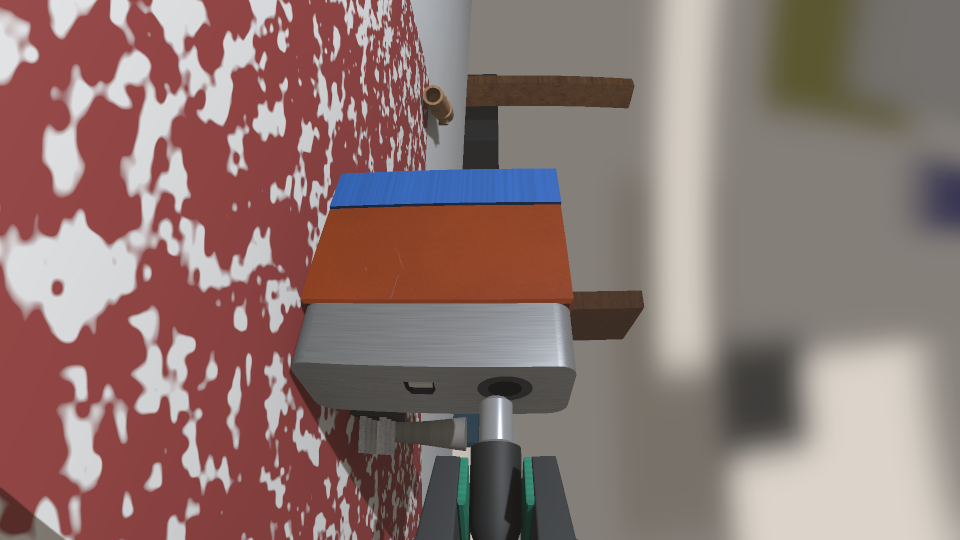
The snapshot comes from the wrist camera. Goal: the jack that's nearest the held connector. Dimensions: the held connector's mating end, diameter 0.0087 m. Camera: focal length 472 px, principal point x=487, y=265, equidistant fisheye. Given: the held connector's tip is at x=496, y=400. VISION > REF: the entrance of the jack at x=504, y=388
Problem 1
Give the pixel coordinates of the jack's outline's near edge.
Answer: x=505, y=381

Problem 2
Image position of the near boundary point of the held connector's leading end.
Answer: x=495, y=395

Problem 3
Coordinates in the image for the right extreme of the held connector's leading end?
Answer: x=507, y=400

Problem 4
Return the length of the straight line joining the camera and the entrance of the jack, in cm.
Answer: 12.8 cm

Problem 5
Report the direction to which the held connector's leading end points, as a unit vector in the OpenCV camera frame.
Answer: [0.01, -0.76, 0.66]

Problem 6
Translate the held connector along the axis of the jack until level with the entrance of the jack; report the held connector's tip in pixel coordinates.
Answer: x=496, y=391

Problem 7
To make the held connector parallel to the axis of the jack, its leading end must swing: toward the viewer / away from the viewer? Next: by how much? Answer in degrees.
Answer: 0 deg

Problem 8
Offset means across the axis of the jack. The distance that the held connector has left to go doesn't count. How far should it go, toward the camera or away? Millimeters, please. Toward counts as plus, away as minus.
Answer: +1 mm
